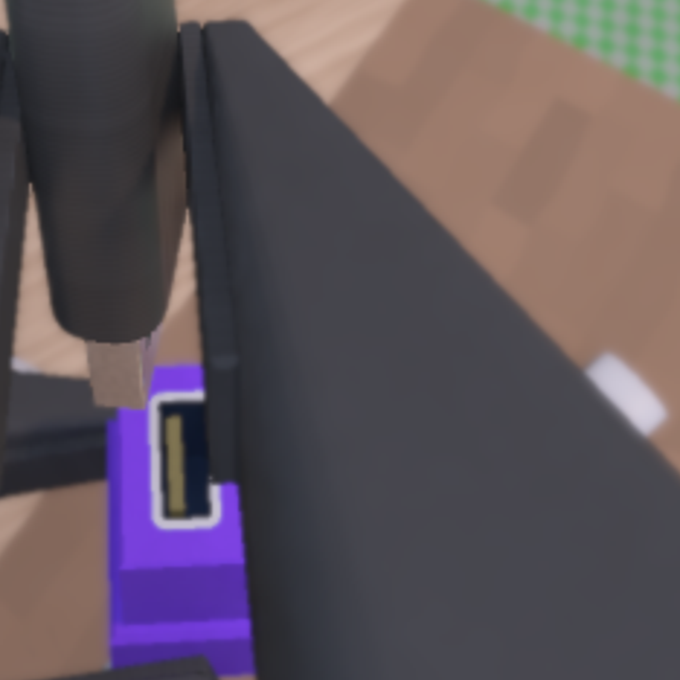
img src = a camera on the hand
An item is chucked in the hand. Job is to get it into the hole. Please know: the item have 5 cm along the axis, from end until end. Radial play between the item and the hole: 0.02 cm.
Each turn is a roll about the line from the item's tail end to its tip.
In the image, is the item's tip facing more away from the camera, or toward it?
Away

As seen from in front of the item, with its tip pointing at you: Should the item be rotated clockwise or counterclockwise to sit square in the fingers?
Clockwise
